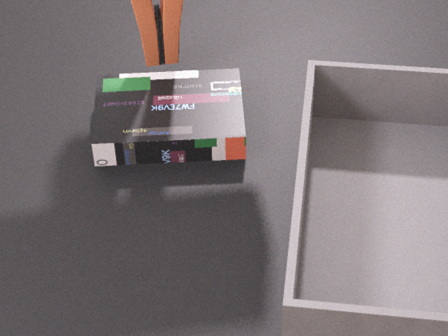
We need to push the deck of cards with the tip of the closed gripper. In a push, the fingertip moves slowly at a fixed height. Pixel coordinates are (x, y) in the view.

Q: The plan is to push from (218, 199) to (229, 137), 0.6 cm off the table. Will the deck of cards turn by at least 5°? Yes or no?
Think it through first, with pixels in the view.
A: In the view, it goes mostly up.
The center of mass is at (169, 115).
The push's line passes right of the center of mass.
Pushing up, right of the center of mass, turns it counterclockwise.
Answer: Yes
